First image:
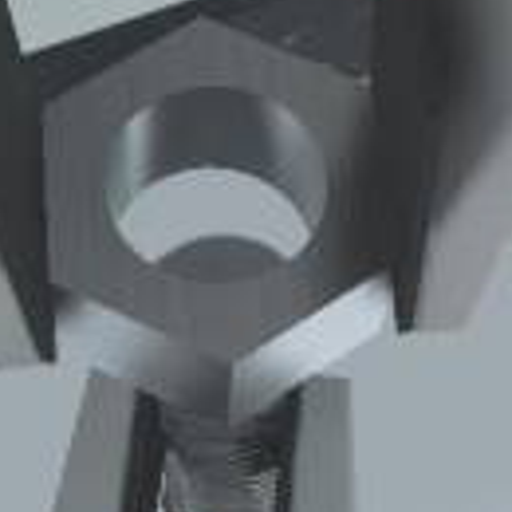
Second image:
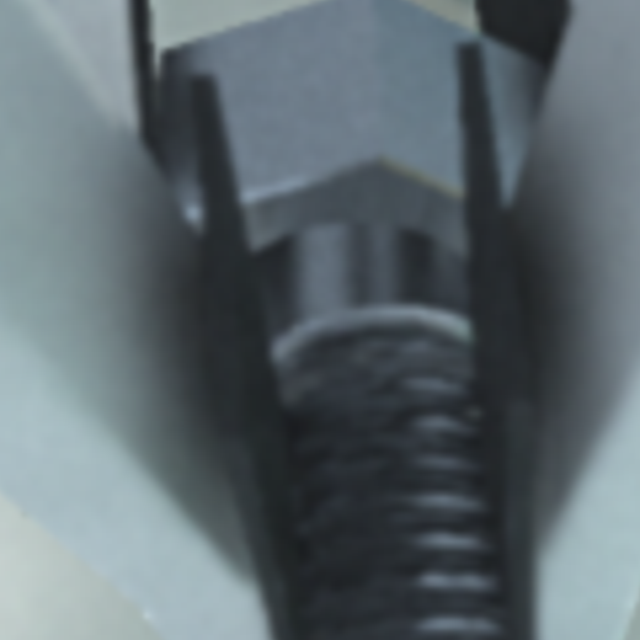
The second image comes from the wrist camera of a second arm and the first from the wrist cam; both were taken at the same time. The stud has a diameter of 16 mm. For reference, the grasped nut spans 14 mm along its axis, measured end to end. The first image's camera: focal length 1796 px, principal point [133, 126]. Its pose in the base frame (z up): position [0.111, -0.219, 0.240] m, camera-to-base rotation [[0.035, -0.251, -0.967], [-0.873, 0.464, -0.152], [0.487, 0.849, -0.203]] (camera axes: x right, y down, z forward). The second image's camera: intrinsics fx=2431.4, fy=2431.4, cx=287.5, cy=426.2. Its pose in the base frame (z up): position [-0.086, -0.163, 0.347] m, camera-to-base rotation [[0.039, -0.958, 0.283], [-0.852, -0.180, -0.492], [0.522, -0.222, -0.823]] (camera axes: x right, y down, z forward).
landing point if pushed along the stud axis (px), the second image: [361, 387]
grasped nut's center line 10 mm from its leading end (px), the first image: [214, 203]
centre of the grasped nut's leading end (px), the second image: [351, 299]
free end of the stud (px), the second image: [373, 367]
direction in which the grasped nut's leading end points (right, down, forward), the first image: [0.01, 0.49, 0.87]
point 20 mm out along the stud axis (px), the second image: [341, 104]
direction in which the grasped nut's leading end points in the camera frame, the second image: [0.02, 0.86, -0.52]
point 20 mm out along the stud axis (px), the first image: [211, 220]
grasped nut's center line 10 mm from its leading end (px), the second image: [346, 174]
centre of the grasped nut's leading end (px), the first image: [211, 258]

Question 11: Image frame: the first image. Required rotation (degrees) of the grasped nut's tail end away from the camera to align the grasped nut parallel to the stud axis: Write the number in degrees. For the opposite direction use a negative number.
-2.2
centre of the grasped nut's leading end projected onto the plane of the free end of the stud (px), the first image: [215, 287]

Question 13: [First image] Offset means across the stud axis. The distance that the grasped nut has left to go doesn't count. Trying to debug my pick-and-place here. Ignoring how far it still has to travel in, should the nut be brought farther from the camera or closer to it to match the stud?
Closer

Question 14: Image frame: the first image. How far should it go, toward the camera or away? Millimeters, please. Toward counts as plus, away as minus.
+2.6 mm
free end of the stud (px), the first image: [221, 315]
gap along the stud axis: 6.5 mm
